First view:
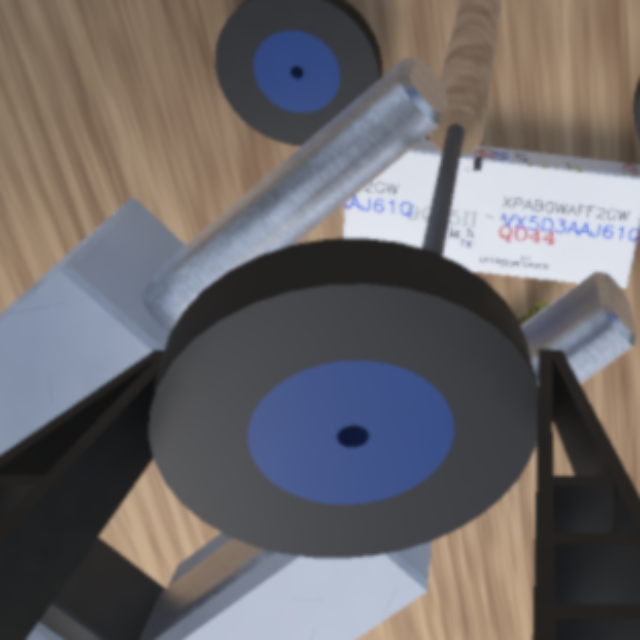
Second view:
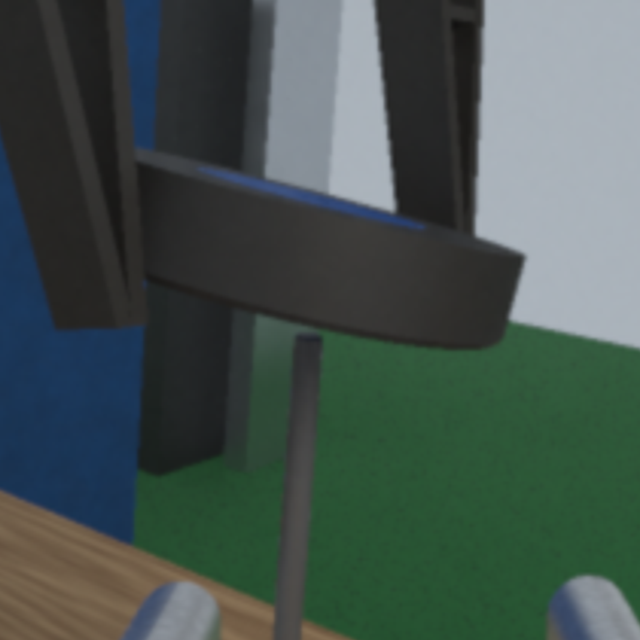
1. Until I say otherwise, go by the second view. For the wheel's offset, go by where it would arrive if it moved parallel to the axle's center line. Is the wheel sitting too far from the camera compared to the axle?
No

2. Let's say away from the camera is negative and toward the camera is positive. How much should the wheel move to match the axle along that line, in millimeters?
-8 mm

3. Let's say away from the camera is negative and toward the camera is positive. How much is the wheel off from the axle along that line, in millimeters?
+8 mm

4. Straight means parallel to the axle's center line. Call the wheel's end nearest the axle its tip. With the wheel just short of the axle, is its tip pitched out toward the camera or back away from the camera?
Out toward the camera

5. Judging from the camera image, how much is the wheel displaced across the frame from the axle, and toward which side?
2 mm toward the left

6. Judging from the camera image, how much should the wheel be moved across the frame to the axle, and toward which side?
2 mm toward the right

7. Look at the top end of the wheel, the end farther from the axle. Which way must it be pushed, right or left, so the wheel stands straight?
Left
